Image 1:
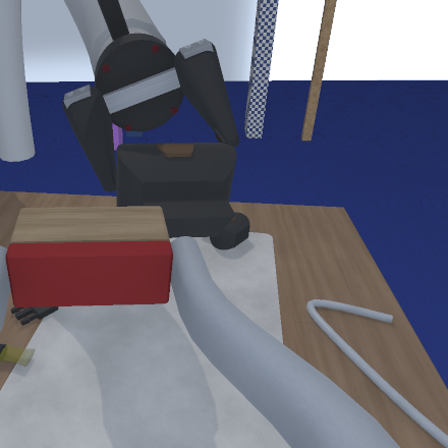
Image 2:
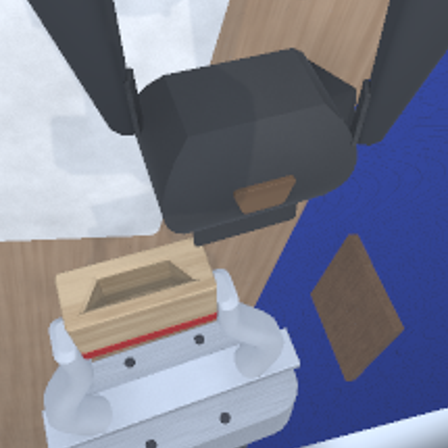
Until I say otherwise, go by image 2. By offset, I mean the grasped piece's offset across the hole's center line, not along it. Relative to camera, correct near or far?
Near

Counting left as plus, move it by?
32.0 mm
